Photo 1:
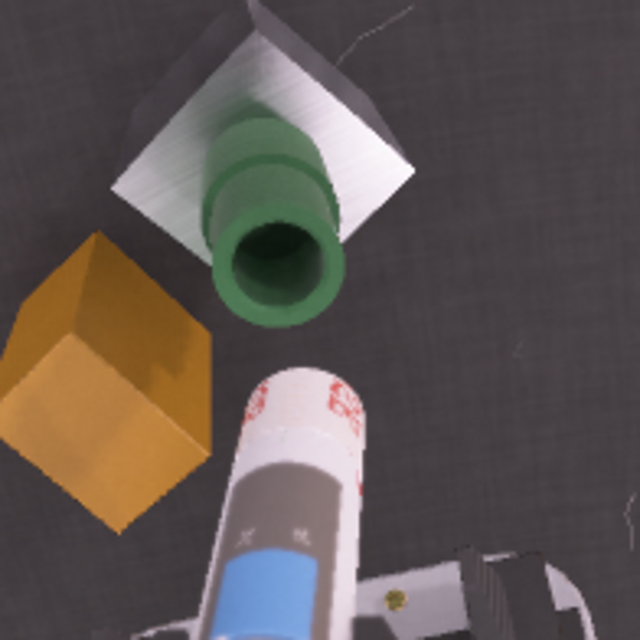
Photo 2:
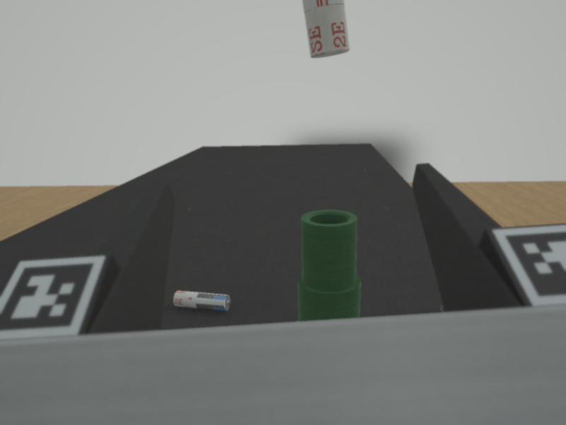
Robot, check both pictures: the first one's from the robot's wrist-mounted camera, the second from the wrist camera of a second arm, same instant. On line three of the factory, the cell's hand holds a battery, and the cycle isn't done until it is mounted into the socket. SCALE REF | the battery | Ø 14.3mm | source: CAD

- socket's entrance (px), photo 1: (278, 267)
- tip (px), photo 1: (305, 419)
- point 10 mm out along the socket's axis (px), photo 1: (282, 288)
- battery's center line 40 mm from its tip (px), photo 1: (275, 625)
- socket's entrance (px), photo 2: (329, 217)
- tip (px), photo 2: (330, 54)
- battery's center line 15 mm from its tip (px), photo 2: (324, 9)
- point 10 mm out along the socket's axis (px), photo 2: (329, 193)
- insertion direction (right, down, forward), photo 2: [0.03, 0.96, 0.29]
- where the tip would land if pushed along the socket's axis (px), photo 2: (329, 215)
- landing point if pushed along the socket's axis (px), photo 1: (278, 254)
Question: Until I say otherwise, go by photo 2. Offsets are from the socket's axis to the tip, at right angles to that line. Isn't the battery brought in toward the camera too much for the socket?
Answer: No
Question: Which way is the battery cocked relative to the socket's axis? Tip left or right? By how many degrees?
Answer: right, 8.1 degrees
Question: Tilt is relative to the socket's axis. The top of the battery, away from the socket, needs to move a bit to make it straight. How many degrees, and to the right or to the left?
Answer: 8.1° to the right
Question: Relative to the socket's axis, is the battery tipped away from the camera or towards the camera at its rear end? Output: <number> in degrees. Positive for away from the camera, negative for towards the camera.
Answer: 0.4
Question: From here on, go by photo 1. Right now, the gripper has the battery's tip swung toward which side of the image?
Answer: Right
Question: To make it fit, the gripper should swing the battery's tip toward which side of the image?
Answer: Left
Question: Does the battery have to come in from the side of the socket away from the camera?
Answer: No
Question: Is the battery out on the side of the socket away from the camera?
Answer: No
